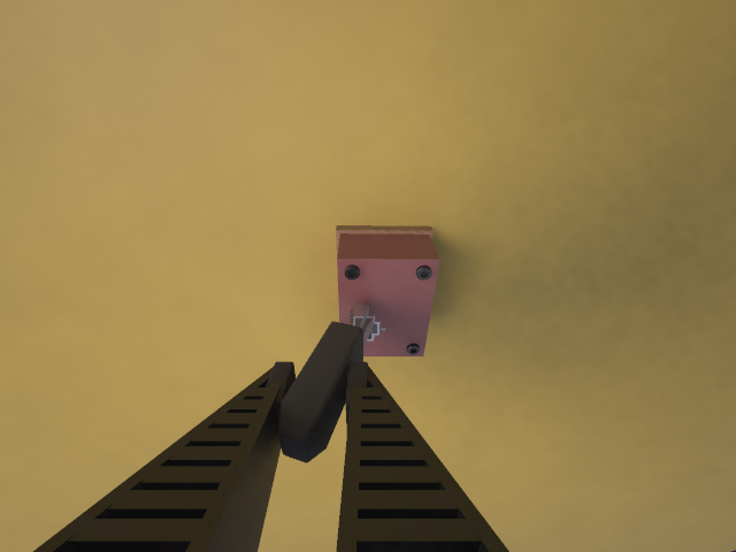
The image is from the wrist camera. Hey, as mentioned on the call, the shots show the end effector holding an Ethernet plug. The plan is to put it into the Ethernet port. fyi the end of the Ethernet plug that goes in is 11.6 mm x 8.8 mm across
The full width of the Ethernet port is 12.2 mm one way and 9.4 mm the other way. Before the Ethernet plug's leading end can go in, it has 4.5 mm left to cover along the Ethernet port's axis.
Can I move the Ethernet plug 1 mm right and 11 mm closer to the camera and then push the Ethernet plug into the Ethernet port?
No. That move goes the wrong way. Tilt the Ethernet plug's rear end 19.2° right, pivoting on its tip. Move the Ethernet plug 1 mm right and 11 mm farther from the camera. Then push it straight in.
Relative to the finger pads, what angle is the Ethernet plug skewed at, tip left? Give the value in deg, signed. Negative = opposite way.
-17.4
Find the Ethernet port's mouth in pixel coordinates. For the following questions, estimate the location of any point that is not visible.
(363, 328)
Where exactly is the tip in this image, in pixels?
(361, 315)
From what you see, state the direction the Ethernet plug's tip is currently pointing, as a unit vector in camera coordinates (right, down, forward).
[0.30, -0.50, 0.81]
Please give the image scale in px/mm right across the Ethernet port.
2.3
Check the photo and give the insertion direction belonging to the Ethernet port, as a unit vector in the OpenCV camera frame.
[-0.03, -0.54, 0.84]
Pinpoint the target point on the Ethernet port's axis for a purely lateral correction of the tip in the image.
(363, 336)
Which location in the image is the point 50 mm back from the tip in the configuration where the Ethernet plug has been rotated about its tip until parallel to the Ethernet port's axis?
(362, 442)
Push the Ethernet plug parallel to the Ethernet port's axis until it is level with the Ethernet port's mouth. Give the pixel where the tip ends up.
(361, 308)
